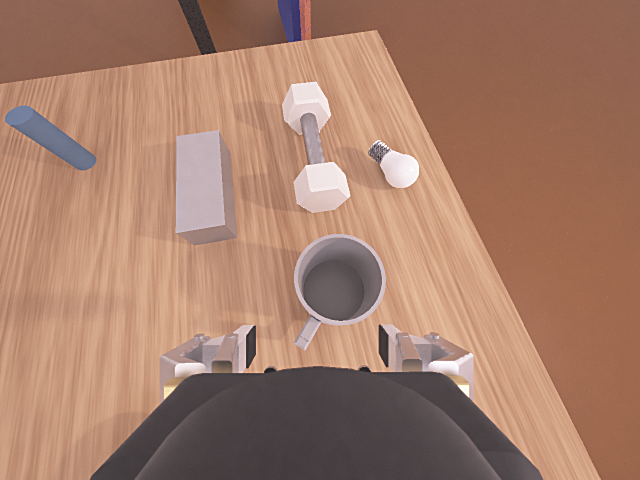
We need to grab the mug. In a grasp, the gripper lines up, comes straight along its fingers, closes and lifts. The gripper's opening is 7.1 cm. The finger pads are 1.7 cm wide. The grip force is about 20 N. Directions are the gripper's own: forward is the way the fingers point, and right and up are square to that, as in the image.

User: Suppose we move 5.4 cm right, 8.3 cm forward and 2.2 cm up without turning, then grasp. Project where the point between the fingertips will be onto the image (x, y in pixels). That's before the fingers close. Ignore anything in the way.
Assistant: (375, 278)

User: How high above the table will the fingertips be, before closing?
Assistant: 7.8 cm

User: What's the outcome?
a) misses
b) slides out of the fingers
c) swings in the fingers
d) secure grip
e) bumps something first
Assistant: d

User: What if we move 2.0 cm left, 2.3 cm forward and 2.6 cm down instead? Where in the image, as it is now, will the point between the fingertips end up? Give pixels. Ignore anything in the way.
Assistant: (288, 363)

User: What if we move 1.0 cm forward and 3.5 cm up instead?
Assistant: (317, 276)

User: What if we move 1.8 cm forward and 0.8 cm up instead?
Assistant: (317, 315)

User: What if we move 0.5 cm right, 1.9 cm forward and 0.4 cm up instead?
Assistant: (325, 320)
